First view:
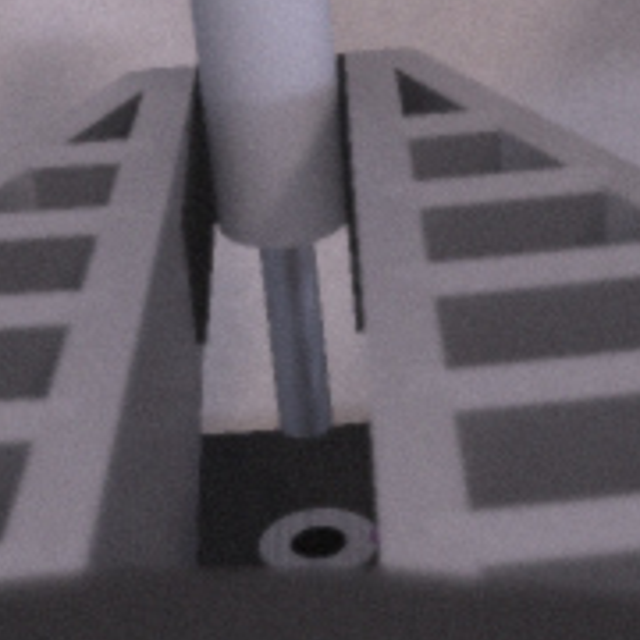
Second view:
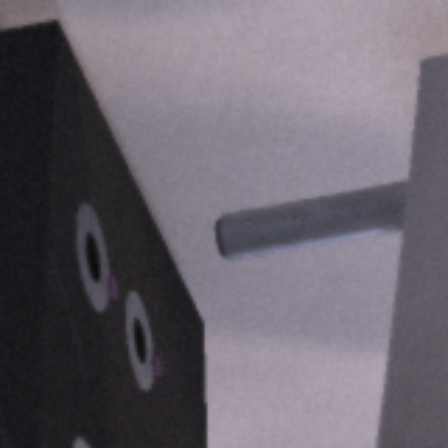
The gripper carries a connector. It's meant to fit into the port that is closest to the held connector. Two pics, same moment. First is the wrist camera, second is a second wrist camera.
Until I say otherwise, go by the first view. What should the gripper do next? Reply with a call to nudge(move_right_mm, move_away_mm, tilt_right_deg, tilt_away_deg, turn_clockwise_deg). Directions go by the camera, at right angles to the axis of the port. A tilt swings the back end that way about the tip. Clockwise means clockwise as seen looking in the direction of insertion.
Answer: nudge(0.0, 0.2, 0, 0, 0)
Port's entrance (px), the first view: (318, 542)
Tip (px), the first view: (307, 430)
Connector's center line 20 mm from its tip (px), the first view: (280, 192)
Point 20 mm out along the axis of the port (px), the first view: (296, 322)
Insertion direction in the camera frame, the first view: [0.10, 0.96, 0.27]
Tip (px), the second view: (219, 239)
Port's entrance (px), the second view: (92, 257)
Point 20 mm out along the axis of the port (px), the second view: (330, 218)
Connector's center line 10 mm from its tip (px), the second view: (339, 217)
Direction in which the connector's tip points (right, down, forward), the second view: [-0.96, 0.21, 0.18]
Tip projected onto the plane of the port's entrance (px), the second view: (92, 259)
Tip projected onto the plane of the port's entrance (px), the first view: (318, 544)
